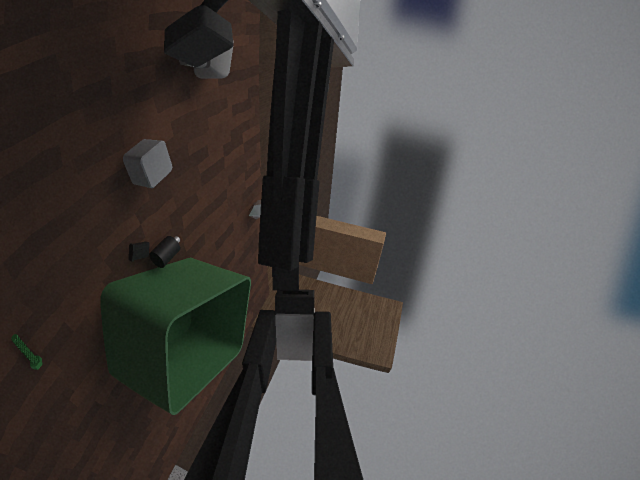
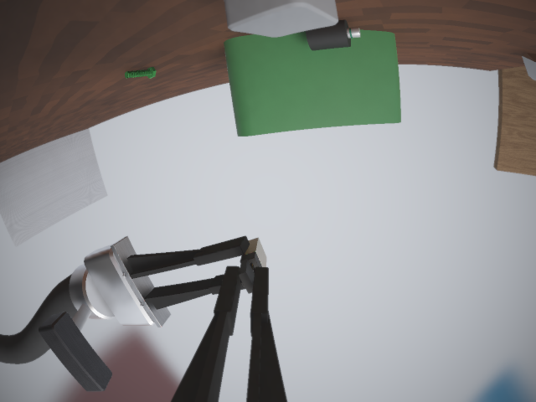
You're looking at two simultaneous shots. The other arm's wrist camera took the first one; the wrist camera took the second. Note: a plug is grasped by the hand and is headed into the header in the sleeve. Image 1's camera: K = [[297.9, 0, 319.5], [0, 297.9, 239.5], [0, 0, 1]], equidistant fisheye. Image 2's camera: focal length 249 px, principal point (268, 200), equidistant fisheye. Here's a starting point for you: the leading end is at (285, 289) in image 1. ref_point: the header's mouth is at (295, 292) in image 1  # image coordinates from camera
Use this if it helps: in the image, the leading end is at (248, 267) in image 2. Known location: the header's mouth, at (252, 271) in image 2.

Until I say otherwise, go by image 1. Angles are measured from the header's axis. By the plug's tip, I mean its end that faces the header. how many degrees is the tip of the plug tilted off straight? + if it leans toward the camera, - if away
+5°
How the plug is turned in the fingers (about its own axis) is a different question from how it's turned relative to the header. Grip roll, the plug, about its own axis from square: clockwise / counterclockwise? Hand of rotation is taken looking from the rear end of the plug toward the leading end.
Counterclockwise
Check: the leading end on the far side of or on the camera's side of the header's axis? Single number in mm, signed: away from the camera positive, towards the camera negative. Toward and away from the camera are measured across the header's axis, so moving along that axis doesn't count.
-1
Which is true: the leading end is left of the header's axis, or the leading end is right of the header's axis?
Left
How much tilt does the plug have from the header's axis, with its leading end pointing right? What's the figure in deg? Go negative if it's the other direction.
0
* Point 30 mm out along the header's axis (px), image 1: (295, 234)
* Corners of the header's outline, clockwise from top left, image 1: (282, 290), (308, 291), (308, 294), (281, 294)
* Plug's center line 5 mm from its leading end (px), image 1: (285, 280)
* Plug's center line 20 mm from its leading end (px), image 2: (247, 282)
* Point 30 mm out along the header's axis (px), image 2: (247, 296)
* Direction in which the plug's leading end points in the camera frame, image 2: [-0.05, -0.18, 0.98]
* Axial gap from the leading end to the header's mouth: 2 mm
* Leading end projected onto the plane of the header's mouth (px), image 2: (248, 266)
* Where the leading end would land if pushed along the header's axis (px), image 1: (286, 293)
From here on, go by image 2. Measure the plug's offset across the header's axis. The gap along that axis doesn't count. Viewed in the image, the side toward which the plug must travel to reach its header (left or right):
Right
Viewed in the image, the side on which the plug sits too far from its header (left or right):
Left
